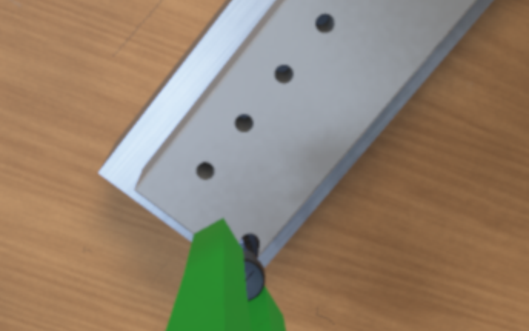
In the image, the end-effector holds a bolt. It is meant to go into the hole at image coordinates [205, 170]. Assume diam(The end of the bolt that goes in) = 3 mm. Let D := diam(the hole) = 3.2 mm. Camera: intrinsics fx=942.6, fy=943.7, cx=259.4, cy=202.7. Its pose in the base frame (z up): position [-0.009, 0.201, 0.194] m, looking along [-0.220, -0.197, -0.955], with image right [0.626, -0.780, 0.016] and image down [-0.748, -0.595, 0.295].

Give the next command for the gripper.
Swing the bolt's tail end 3.5° to the right and 5.2° further from the camera, pivoting on its leading end. Shift the bolt 7.7 mm to the left and 3.4 mm nearer to the camera. Then slide it straight in.
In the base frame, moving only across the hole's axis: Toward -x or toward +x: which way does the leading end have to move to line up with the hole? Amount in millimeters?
-x, 1.6 mm
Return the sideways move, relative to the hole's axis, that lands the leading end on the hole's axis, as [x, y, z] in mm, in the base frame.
[-1.6, 8.2, 0.0]
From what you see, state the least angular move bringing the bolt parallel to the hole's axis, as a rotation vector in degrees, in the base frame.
[6, -2, 0]
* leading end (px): (250, 242)
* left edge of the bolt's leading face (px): (239, 241)
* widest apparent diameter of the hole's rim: 19 px
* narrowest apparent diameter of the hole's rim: 18 px
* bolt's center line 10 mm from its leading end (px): (246, 260)
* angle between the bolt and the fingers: 6.3°
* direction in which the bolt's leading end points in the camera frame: [0.04, -0.20, 0.98]
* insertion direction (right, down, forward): [-0.02, -0.30, 0.96]
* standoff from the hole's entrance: 25.4 mm
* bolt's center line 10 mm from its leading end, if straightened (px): (250, 267)
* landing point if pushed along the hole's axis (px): (249, 192)
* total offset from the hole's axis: 8.4 mm
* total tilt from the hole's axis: 6.2°
